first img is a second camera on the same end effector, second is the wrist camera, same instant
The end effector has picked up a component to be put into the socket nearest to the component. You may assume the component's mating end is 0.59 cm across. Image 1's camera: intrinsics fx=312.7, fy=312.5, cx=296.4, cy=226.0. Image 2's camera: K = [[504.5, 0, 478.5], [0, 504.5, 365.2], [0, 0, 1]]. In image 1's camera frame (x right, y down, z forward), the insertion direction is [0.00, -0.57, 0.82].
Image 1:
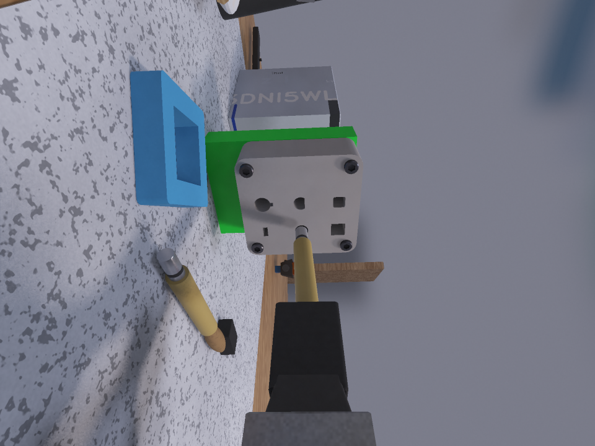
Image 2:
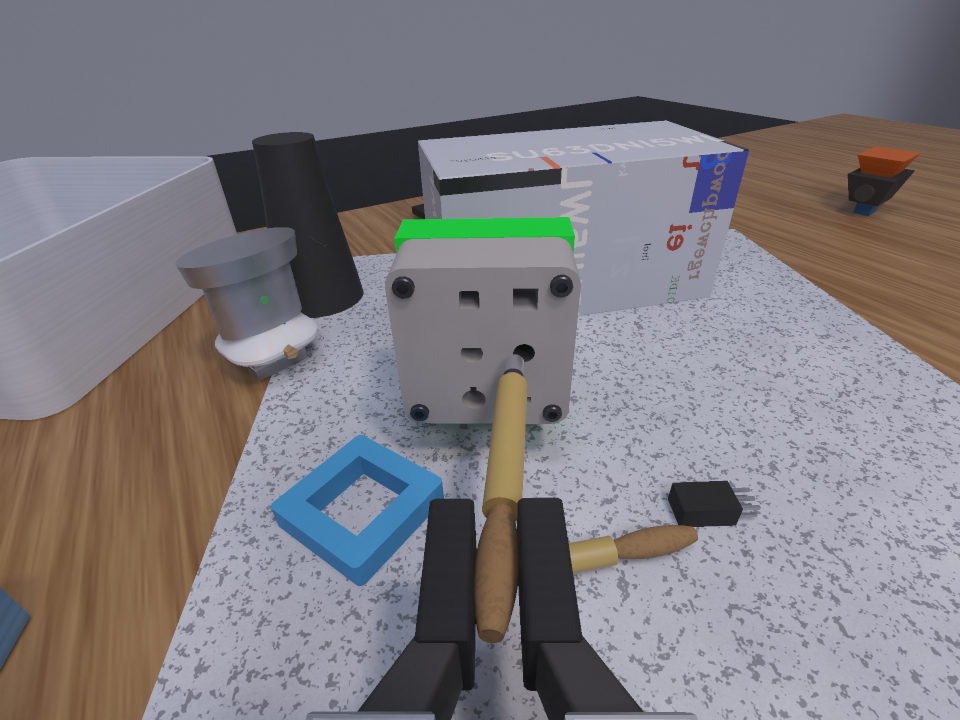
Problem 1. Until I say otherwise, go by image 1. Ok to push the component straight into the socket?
Not yet. Tilt the component's rear end 4° away from the camera, pivoting on its tip. Move the component 3.0 mm away from the camera. Then slide it straight in.

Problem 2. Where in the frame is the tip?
[301, 231]

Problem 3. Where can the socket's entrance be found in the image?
[301, 230]

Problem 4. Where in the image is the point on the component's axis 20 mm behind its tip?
[303, 255]

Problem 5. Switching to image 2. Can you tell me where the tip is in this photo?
[514, 362]

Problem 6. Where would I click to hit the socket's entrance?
[524, 353]

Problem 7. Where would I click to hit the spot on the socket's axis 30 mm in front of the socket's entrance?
[527, 418]

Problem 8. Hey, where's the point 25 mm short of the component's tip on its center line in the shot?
[510, 414]

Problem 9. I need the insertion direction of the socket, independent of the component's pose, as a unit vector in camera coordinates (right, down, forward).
[0.04, -0.59, 0.81]

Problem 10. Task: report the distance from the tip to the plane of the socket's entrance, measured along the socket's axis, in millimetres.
4.4

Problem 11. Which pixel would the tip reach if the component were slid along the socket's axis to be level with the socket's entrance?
[514, 353]

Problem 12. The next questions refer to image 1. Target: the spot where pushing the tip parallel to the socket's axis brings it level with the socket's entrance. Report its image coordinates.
[301, 225]
